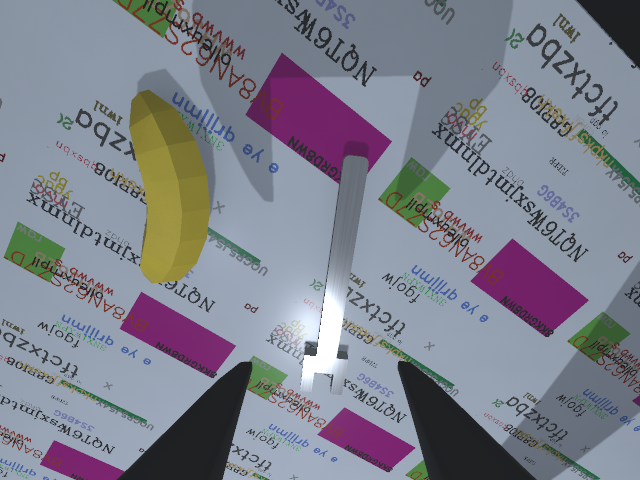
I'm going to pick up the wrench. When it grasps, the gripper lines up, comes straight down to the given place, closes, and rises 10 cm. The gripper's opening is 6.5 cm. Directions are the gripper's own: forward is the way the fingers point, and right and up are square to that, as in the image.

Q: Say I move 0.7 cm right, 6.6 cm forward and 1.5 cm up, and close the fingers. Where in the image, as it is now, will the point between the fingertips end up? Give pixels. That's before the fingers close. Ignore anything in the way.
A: [335, 270]

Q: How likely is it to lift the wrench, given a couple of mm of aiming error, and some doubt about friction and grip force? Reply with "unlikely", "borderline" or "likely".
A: likely
